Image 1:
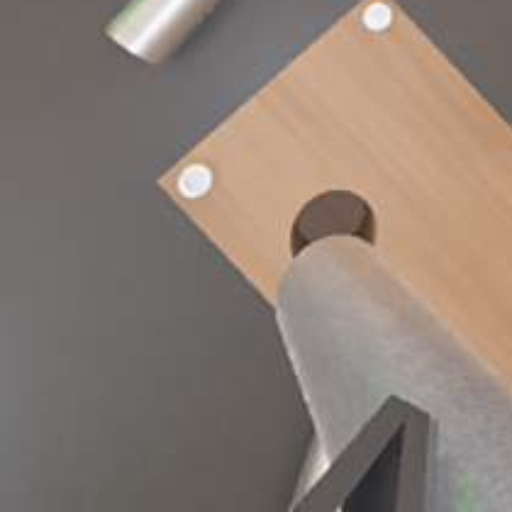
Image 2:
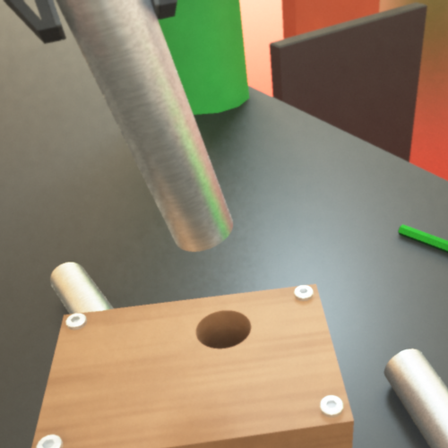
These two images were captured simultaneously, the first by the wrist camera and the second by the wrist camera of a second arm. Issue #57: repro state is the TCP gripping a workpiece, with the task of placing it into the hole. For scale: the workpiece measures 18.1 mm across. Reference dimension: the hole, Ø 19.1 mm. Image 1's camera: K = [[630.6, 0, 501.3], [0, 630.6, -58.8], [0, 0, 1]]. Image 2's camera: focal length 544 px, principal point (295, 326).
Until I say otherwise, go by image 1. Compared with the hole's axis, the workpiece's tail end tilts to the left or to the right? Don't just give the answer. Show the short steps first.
Tip at (332, 293)
50 mm back along its center line: (442, 464)
If it were straight, that would be at (346, 442)
The difference has a component of 99.7 px to the right
At about 10.72 px/mm, that's 99.7 / 10.72 = 9.3 mm
Its tail end leans asin(9.3 / 50) = 11° that way, so its tip points to the left
Answer: right

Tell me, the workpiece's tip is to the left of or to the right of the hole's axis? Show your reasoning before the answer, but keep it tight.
Tip at (332, 293), hole at (334, 234)
Gap along the axis ≈ 38.6 mm
Pushed straight in, it lands at (328, 245)
Its miss has a component of 5.1 px to the left
Scale that way ≈ 4.61 px/mm
Offset = 5.1 / 4.61 = 1.1 mm
Answer: left

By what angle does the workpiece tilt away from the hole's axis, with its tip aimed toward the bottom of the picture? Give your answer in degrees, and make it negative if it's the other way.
-4

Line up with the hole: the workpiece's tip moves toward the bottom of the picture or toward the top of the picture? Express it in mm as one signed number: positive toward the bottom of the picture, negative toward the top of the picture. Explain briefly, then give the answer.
Tip at (332, 293), hole at (334, 234)
Gap along the axis ≈ 38.6 mm
Pushed straight in, it lands at (328, 245)
Its miss has a component of 10.7 px toward the bottom of the picture
Scale that way ≈ 4.86 px/mm
Offset = 10.7 / 4.86 = 2.2 mm
Answer: -2.2
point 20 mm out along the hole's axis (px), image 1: (337, 254)
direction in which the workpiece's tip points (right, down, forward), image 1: [-0.45, 0.16, 0.88]
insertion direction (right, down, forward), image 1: [-0.27, 0.24, 0.93]
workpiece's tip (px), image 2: (203, 230)
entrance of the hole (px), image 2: (223, 328)
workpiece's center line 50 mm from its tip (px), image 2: (131, 63)
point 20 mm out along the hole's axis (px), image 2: (215, 283)
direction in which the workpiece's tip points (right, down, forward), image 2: [0.20, 0.63, 0.75]
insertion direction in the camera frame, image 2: [0.04, 0.72, 0.69]
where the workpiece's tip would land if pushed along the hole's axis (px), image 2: (220, 324)
